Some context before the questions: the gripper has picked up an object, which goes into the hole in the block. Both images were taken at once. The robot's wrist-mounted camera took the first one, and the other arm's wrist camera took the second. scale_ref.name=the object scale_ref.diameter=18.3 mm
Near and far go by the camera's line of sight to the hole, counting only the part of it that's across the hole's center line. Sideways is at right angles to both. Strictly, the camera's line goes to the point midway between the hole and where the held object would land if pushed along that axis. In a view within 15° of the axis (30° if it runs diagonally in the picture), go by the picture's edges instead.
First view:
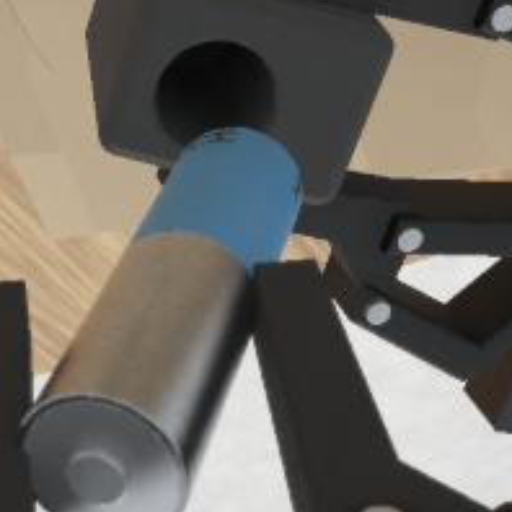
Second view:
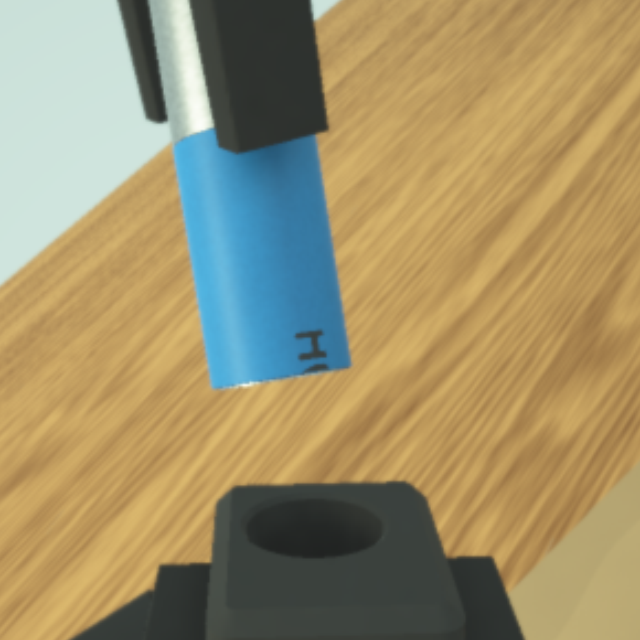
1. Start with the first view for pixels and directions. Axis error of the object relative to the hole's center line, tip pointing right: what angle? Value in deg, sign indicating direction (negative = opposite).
20

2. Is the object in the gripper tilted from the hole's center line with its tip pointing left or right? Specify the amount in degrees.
20° right

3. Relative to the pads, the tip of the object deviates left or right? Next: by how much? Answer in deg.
21° right

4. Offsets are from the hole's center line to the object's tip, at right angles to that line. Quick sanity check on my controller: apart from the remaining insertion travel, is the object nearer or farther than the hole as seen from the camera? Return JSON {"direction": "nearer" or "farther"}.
{"direction": "farther"}

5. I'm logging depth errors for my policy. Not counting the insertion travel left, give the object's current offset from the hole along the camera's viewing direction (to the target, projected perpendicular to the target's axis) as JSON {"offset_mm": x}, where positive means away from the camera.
{"offset_mm": 4.4}

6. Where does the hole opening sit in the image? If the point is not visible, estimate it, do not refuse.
[216, 99]

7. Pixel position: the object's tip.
[238, 184]

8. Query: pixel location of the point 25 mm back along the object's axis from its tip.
[196, 272]

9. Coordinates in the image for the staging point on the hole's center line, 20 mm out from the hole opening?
[234, 151]

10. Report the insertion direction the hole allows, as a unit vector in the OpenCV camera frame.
[-0.04, -0.39, 0.92]

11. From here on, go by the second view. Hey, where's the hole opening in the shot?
[314, 523]

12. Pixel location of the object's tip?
[282, 380]

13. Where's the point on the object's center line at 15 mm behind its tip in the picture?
[263, 264]

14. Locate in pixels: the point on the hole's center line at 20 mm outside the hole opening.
[313, 385]

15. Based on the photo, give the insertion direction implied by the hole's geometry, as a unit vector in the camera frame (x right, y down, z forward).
[0.02, 0.93, 0.38]

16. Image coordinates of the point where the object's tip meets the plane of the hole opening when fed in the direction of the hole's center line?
[284, 529]

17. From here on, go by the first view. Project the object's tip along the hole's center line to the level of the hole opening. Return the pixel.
[218, 126]
